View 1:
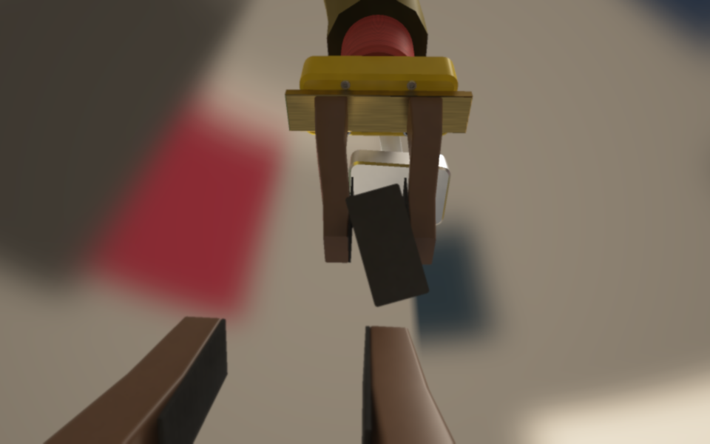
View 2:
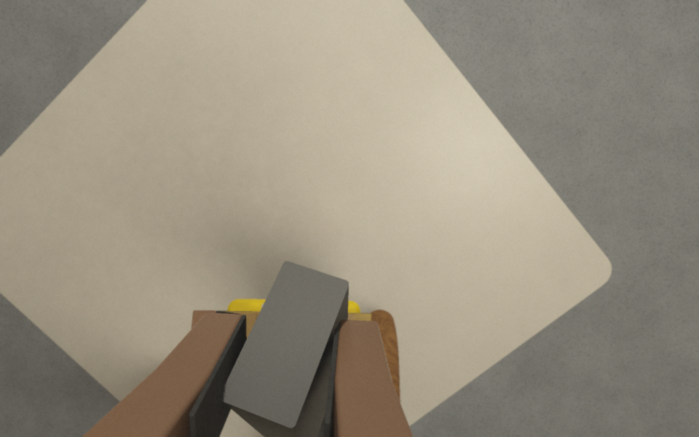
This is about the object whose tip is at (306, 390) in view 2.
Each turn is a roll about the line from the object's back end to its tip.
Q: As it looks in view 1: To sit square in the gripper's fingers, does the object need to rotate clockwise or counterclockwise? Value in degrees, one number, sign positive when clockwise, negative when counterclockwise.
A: 17
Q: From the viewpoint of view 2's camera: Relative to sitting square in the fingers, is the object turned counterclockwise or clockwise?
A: clockwise
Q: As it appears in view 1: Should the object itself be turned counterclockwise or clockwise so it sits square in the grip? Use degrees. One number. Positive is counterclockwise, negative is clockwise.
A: -17
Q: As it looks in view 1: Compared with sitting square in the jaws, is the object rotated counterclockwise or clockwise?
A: counterclockwise
